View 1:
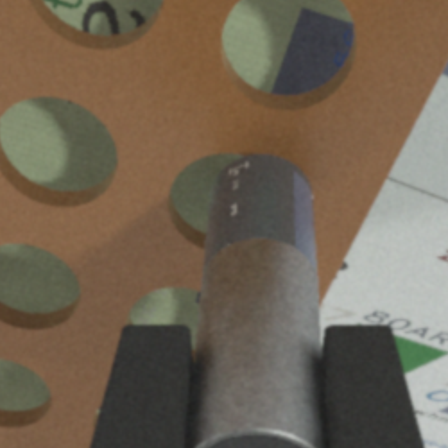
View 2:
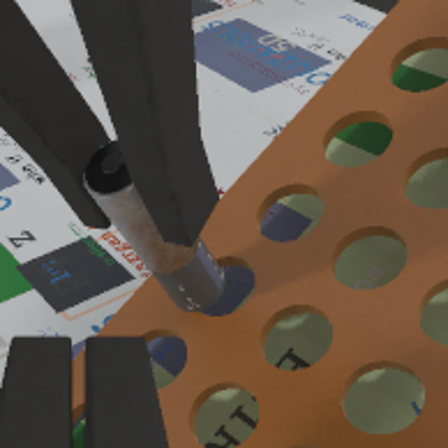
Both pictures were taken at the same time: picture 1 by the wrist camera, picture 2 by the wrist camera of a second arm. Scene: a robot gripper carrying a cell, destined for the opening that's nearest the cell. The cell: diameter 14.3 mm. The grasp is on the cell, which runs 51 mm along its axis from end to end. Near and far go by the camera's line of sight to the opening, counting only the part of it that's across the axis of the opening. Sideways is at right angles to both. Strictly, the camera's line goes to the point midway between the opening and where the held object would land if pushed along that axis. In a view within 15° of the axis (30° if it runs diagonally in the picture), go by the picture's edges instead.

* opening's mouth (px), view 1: [227, 205]
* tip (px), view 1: [261, 198]
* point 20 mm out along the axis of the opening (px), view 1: [223, 294]
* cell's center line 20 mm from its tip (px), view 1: [259, 289]
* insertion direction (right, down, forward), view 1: [0.00, -0.69, 0.72]
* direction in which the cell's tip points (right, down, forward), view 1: [0.01, -0.69, 0.72]
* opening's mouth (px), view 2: [222, 286]
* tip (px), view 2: [197, 287]
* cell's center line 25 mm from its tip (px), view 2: [160, 233]
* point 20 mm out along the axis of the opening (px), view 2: [194, 243]
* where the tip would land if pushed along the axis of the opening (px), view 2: [200, 291]
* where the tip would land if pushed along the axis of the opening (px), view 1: [261, 189]
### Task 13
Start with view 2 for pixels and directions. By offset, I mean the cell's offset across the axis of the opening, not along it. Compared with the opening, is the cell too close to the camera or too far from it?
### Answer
Too far
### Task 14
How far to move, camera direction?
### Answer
2.3 mm toward the camera.
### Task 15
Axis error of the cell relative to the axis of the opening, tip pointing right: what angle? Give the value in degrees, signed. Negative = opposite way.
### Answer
-1
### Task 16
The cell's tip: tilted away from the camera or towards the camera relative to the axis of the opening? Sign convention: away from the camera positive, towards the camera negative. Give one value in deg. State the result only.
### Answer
1
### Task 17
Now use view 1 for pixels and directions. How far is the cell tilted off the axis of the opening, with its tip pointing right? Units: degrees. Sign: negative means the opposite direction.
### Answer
1
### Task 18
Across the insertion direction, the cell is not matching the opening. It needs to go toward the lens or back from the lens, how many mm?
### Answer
Back from the lens, 2.8 mm.
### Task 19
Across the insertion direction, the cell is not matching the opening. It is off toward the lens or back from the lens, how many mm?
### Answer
Toward the lens, 2.8 mm.
